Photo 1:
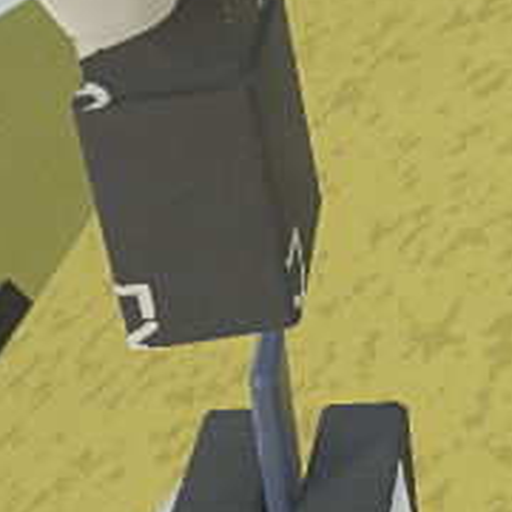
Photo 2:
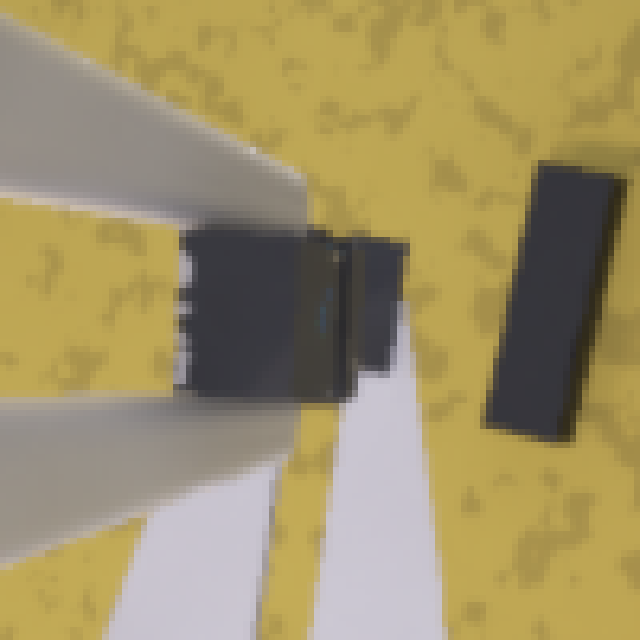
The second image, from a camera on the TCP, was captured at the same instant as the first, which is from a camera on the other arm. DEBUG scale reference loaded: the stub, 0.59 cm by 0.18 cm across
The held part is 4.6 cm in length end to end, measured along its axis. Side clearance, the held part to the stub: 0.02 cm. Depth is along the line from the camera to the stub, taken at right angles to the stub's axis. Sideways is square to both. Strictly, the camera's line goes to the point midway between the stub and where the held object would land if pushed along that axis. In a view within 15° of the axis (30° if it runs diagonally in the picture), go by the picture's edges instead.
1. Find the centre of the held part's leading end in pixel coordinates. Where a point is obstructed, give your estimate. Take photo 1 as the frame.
(232, 272)
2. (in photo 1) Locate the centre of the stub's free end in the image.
(266, 351)
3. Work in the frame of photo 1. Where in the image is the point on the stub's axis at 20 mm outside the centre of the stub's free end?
(232, 105)
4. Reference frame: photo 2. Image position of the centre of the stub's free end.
(323, 310)
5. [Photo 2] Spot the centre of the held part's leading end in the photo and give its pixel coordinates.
(306, 319)
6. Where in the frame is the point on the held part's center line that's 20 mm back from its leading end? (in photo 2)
(282, 317)
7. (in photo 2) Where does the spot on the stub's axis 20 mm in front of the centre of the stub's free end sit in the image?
(316, 319)
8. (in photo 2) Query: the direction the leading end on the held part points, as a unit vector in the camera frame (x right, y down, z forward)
[-0.11, -0.10, 0.99]
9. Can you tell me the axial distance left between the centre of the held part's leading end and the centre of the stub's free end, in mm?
7.5
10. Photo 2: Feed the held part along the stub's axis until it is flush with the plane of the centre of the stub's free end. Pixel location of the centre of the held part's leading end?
(309, 316)
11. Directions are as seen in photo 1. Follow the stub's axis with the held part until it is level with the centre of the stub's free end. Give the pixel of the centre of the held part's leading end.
(245, 360)
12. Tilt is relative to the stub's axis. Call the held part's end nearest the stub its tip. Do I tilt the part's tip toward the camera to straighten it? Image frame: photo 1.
No.
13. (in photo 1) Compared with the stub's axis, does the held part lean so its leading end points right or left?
Right
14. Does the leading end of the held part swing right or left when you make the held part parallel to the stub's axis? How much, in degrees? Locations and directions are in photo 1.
3.0° left
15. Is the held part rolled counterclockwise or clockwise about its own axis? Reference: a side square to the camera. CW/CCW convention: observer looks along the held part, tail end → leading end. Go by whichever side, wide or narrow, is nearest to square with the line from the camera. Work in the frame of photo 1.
Clockwise
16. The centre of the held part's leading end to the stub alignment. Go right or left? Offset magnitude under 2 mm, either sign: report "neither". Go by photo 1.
neither
